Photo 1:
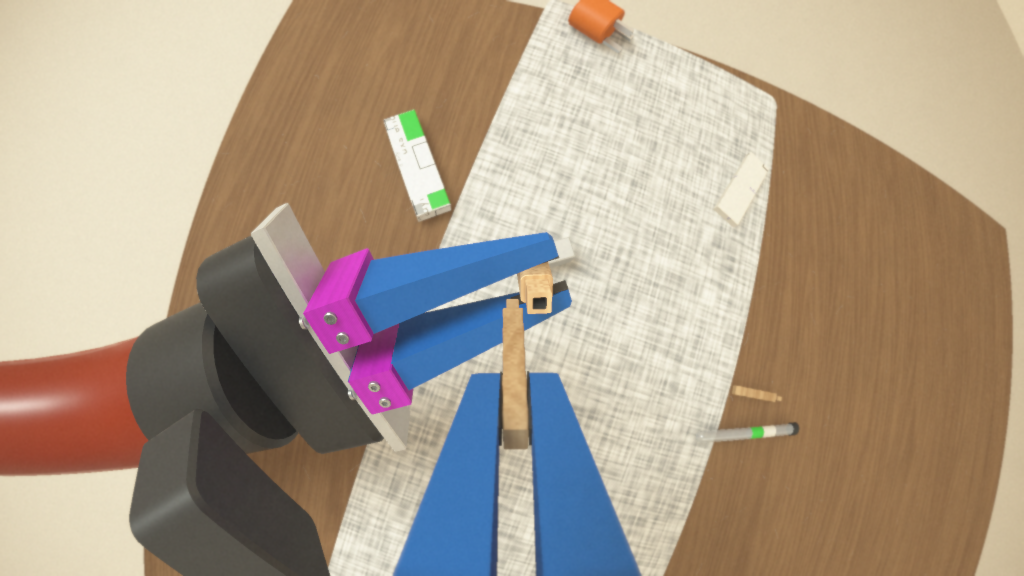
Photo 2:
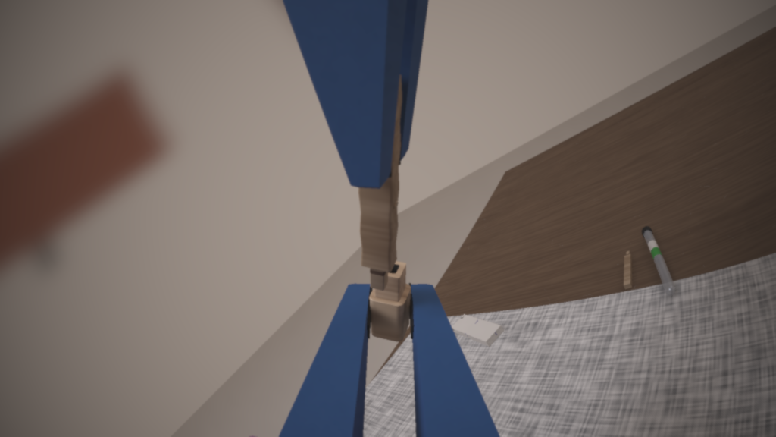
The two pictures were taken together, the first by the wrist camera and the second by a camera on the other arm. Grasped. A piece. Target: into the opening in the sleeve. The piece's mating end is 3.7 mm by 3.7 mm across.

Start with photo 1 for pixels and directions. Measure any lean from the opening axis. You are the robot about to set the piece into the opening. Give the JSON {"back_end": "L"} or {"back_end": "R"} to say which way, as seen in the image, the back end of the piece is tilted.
{"back_end": "L"}

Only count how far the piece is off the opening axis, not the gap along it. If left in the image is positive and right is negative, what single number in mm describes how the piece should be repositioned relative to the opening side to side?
-8.1 mm

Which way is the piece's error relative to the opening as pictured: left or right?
Left

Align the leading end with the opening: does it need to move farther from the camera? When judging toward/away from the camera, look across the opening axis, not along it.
yes

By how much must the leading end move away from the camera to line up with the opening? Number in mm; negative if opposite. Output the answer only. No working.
1.6

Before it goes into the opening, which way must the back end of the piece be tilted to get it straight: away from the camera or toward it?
The back end must be tilted 2° toward the camera.
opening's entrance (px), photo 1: [539, 303]
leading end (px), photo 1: [512, 303]
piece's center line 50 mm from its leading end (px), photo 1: [515, 434]
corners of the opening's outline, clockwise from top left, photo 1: [532, 297], [546, 297], [546, 308], [532, 309]
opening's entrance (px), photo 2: [390, 268]
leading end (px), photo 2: [379, 284]
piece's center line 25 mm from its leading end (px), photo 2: [379, 198]
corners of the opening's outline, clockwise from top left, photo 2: [385, 262], [399, 265], [395, 273], [380, 270]
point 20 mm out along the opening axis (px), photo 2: [390, 202]
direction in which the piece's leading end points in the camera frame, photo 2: [-0.01, 0.85, 0.52]
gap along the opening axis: 0.3 mm
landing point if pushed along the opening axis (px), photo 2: [379, 285]
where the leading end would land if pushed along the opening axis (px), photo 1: [512, 303]
